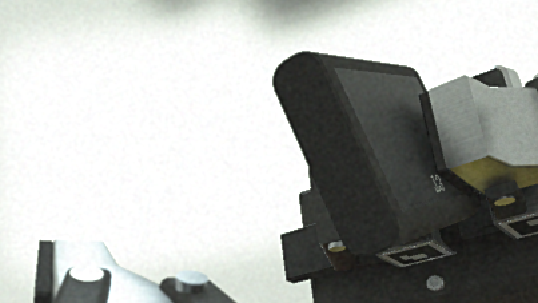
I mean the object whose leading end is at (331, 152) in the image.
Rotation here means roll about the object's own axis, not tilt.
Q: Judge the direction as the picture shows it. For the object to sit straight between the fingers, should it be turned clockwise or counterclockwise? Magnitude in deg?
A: Clockwise, 5 degrees
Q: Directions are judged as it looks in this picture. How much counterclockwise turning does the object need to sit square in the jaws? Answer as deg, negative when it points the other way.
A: -5
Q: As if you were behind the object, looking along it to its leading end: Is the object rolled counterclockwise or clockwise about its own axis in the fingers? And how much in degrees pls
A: Clockwise, 5 degrees
